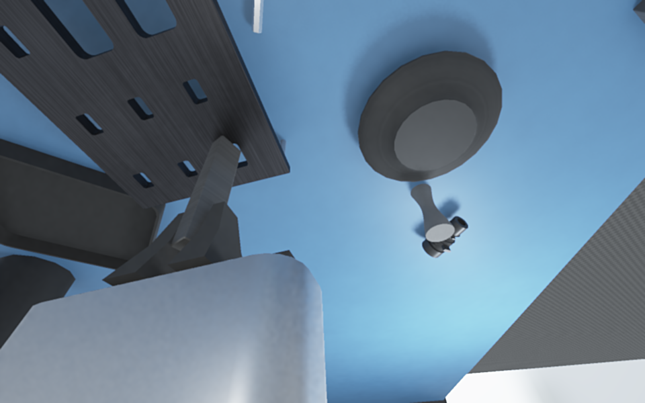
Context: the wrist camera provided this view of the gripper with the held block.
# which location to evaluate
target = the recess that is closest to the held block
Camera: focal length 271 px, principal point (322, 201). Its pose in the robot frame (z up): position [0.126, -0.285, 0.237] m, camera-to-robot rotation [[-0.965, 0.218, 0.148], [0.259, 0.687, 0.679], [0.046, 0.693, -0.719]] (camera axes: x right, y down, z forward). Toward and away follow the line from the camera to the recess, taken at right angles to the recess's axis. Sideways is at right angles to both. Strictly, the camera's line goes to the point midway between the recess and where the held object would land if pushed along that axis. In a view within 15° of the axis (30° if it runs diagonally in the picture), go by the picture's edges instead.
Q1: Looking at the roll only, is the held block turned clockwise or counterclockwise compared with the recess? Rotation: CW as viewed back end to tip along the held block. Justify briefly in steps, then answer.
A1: Across its tip, its midline runs from (217, 139) to (236, 154)
Matched to the recess, that would run from (221, 137) to (232, 156)
So it's rolled about 21° counterclockwise
=> Counterclockwise
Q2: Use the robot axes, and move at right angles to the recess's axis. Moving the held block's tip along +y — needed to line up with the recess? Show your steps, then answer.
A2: Move right ≈ 6.4 mm, along [-0.73, 0.68, 0.00]
Move to the far side ≈ 5.8 mm, along [0.68, 0.73, 0.00]
y: 6.4 × 0.68 + 5.8 × 0.73 = 8.6 mm
=> Yes
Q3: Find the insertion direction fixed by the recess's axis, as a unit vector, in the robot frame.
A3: [0.00, 0.00, -1.00]
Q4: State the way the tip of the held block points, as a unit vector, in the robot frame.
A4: [0.02, -0.01, -1.00]
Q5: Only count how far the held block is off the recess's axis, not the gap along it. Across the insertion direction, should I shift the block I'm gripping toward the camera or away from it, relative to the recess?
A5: I should shift it away from the camera.
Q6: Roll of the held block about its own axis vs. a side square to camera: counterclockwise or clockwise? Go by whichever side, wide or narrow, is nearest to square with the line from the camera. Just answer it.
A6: Clockwise
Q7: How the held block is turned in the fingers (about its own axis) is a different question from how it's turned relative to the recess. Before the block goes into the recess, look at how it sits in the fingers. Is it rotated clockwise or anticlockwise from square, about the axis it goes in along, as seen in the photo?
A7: It's rotated anticlockwise from square.
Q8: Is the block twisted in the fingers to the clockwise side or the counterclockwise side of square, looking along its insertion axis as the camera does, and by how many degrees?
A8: the counterclockwise side, 19 degrees
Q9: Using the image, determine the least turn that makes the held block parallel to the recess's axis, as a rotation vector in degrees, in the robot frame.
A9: [1, 1, 0]
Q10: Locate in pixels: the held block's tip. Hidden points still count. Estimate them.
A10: (227, 147)
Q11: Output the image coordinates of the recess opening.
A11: (234, 156)
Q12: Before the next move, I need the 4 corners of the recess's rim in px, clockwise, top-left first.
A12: (218, 147), (236, 143), (249, 165), (232, 169)
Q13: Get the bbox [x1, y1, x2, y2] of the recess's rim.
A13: [218, 143, 249, 169]
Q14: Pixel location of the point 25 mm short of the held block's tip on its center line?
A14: (219, 170)
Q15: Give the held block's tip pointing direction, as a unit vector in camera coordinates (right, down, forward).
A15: [-0.07, -0.70, 0.71]
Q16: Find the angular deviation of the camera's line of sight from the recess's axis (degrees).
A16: 37 degrees
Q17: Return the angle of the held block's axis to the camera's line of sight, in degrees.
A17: 36 degrees
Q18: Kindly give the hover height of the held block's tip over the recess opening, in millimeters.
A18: 0.3 mm
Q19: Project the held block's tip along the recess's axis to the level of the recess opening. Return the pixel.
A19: (227, 146)
